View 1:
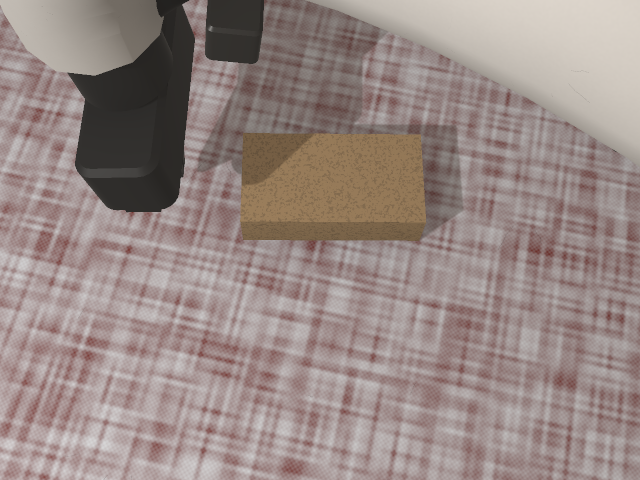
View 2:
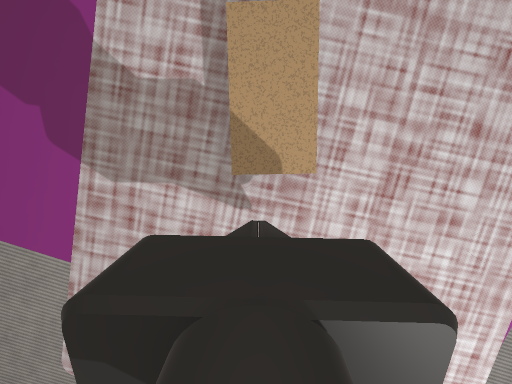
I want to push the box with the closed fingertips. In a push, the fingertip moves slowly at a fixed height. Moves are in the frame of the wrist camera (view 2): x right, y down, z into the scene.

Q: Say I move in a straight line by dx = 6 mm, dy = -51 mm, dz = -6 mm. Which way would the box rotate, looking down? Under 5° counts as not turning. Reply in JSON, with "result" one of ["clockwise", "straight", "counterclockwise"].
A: {"result": "straight"}
